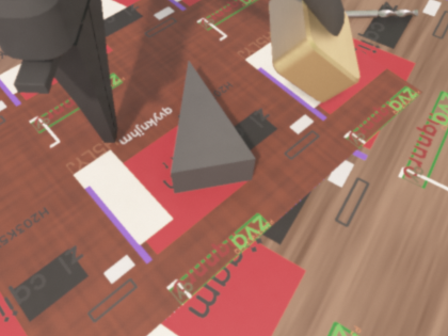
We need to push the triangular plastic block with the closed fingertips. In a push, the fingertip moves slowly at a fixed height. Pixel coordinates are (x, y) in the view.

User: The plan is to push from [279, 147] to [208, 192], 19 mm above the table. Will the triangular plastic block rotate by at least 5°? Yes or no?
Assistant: Yes

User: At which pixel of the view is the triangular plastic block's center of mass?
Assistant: [204, 138]

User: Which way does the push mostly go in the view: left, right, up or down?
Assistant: left
